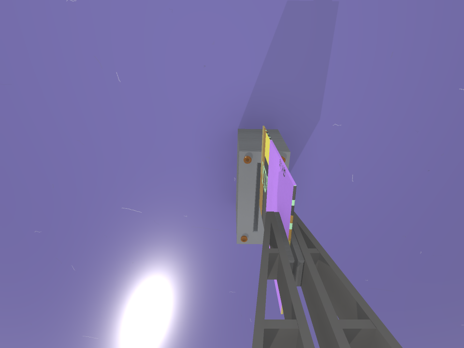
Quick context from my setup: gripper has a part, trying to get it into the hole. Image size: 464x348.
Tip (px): (261,167)
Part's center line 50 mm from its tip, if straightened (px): (272,210)
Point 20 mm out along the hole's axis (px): (260,216)
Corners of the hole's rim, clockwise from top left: (257,163), (262,163), (257,231), (253,231)

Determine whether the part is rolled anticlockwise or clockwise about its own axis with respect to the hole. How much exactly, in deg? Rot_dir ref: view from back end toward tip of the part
Anticlockwise, 1°

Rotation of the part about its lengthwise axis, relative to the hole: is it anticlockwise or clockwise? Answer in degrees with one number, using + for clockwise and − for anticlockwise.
-1
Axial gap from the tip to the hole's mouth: 4.2 mm
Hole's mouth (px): (257,199)
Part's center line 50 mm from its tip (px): (272,205)
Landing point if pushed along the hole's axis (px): (260,164)

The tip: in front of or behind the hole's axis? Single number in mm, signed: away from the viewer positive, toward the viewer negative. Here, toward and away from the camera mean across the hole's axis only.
-26.2
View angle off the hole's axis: 32°
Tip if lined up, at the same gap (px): (258,203)

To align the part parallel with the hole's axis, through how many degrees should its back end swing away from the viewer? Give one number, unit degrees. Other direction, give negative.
3

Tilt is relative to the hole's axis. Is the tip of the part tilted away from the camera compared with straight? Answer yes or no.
yes
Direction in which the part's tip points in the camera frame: [0.00, -0.38, 0.92]
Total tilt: 3°
